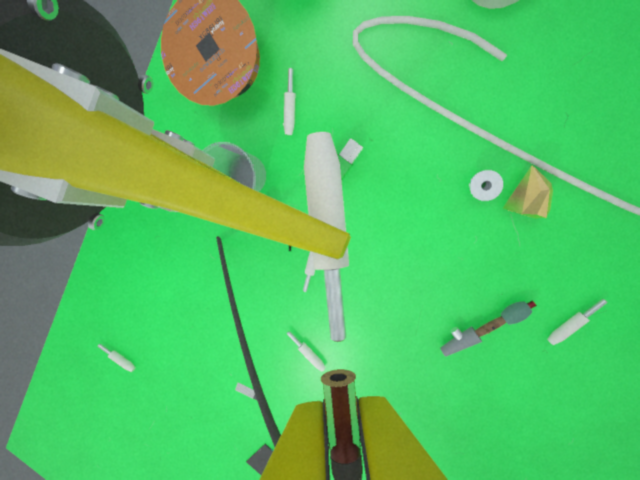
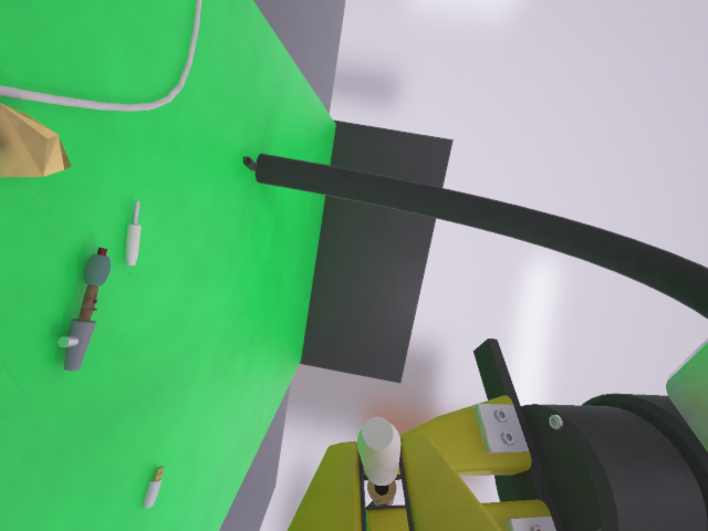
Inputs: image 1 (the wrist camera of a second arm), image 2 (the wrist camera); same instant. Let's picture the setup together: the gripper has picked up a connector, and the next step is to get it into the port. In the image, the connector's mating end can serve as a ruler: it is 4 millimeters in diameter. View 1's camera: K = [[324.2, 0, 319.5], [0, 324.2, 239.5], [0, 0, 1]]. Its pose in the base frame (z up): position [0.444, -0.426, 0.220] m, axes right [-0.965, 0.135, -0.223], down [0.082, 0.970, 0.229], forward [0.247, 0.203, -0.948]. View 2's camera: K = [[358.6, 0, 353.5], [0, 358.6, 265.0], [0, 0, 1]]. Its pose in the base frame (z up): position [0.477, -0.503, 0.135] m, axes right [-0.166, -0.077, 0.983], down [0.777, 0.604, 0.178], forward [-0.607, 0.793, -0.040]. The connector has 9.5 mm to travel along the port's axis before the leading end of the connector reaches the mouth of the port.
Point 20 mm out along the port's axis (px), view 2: [380, 475]
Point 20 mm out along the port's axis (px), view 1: [330, 297]
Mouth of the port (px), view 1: [338, 377]
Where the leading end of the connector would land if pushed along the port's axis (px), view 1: [342, 378]
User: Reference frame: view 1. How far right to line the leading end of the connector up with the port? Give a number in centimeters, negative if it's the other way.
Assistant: -0.10
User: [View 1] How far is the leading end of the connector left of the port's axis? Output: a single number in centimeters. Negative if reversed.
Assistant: -0.10
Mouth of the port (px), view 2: [381, 486]
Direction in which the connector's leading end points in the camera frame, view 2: [0.08, 0.62, 0.78]
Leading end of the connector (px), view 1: [338, 340]
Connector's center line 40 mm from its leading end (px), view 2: [379, 444]
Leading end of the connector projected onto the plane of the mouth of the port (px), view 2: [383, 482]
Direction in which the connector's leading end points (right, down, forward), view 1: [0.10, 0.99, 0.05]
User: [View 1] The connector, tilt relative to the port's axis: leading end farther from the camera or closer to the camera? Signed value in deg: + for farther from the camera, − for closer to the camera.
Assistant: 0.0
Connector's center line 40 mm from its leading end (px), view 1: [322, 174]
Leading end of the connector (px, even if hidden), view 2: [382, 477]
